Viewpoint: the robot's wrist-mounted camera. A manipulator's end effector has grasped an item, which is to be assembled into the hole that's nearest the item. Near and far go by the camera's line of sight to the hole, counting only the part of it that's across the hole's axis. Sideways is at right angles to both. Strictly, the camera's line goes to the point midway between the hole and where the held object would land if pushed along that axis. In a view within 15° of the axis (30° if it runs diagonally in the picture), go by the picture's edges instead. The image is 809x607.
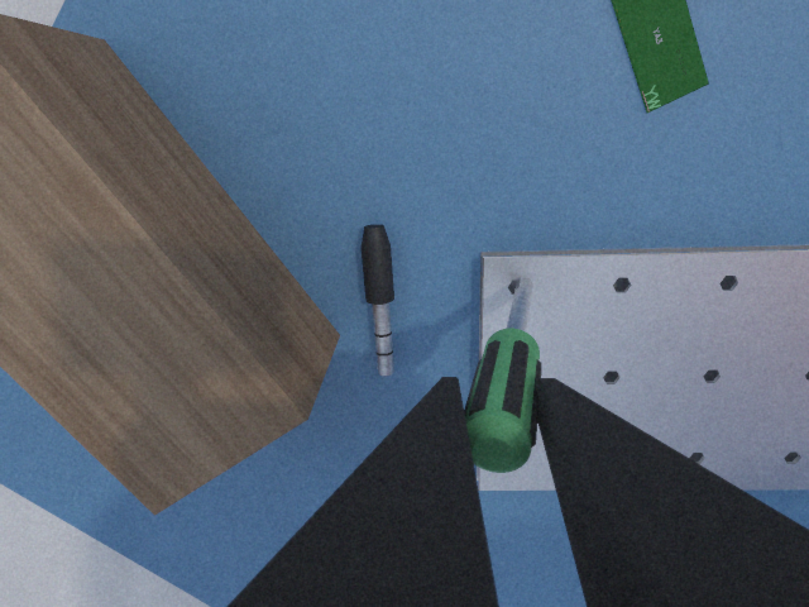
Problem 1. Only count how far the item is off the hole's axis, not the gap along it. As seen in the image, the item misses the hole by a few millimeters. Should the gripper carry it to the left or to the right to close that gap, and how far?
To the left, 3 mm

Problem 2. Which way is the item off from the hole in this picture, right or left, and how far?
Right, 3 mm

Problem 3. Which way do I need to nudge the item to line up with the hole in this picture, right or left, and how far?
Left, 3 mm

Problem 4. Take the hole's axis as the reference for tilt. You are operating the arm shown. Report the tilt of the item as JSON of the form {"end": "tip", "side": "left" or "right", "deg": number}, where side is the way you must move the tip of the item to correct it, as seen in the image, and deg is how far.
{"end": "tip", "side": "left", "deg": 14}
